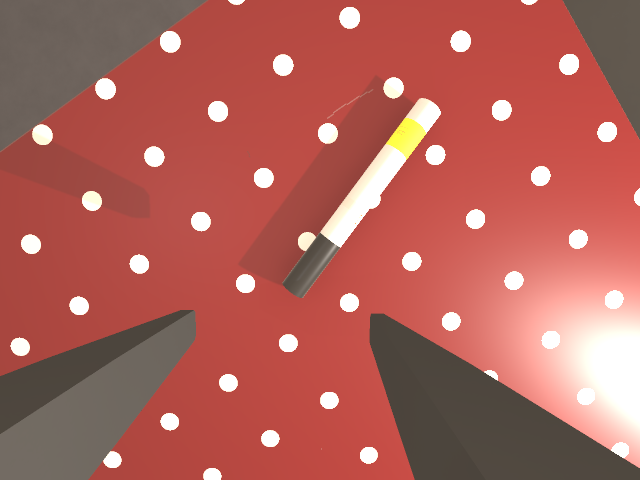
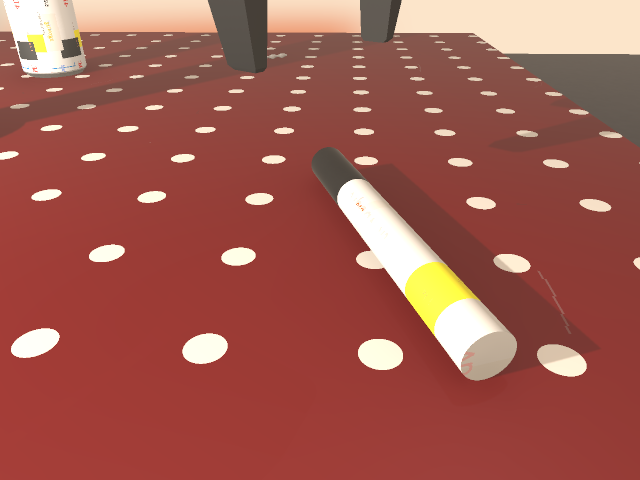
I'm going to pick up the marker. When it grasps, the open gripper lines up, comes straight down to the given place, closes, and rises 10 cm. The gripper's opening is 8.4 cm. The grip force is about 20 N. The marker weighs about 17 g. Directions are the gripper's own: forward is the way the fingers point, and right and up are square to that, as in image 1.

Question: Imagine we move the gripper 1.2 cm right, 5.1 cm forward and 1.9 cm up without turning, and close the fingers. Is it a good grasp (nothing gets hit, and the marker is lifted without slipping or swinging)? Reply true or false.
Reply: true

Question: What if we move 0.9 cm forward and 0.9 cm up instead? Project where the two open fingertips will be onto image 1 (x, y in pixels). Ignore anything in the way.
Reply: (202, 300) and (367, 303)

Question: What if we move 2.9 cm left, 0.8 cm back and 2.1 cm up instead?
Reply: (123, 282) and (310, 286)

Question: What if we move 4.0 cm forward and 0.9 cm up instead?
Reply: (220, 284) and (359, 287)

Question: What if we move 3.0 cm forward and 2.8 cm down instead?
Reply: (215, 351) and (359, 354)

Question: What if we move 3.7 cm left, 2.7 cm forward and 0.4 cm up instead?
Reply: (147, 298) and (296, 301)

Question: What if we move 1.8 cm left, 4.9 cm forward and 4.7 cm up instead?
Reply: (195, 221) and (331, 224)
